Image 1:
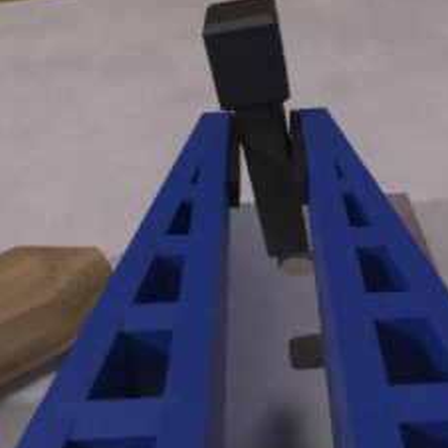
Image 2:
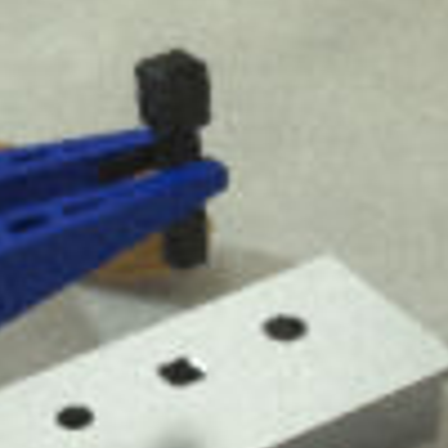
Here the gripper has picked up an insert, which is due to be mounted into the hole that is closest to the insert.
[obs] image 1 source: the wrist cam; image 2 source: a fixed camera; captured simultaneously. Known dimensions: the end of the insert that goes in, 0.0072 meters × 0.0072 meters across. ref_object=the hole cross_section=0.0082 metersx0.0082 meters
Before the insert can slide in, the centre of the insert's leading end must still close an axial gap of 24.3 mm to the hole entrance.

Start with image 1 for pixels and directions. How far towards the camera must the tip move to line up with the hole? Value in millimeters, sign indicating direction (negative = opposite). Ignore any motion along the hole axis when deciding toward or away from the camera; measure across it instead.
2.7
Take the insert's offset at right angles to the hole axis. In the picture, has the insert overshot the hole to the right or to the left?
It has overshot to the left.
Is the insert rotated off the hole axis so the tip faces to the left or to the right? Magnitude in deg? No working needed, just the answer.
right, 8°
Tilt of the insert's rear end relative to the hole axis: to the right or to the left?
left
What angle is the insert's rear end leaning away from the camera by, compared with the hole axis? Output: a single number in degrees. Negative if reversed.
-1
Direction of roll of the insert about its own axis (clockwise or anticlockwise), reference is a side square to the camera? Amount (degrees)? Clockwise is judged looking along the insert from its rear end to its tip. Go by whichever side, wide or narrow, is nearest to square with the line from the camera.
clockwise, 5°
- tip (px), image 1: (287, 241)
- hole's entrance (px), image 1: (311, 350)
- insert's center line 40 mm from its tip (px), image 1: (241, 21)
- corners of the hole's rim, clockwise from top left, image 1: (287, 336), (329, 333), (335, 366), (291, 369)
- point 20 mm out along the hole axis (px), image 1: (311, 270)
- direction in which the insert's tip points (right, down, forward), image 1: [0.16, 0.82, 0.56]
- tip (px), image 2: (185, 260)
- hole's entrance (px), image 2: (181, 372)
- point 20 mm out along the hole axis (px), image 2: (183, 292)
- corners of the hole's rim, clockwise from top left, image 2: (154, 368), (187, 355), (209, 375), (176, 389)
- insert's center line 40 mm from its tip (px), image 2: (171, 69)
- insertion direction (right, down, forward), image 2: [0.07, 0.70, 0.71]
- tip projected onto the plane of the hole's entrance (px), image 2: (184, 357)
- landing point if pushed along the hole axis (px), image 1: (290, 340)
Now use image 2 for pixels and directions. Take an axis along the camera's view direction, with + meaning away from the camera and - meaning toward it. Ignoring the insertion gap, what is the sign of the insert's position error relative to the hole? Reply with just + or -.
+
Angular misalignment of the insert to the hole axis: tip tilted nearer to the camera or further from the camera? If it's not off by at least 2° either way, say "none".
nearer
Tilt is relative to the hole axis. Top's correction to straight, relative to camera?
7° toward the camera.
